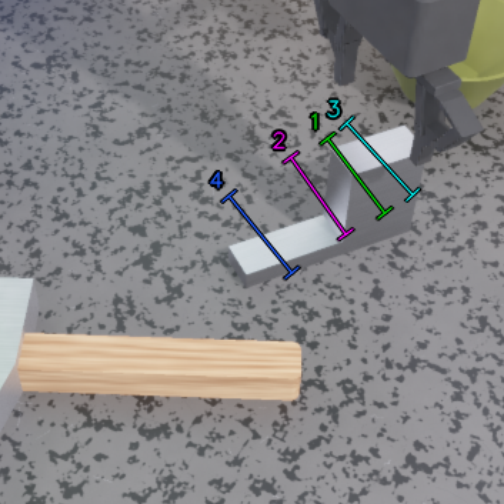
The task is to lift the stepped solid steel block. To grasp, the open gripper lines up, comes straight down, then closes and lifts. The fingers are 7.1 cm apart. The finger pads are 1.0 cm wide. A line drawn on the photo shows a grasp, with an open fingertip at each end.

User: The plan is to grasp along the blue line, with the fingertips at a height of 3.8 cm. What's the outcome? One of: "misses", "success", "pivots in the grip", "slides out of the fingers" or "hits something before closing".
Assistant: misses
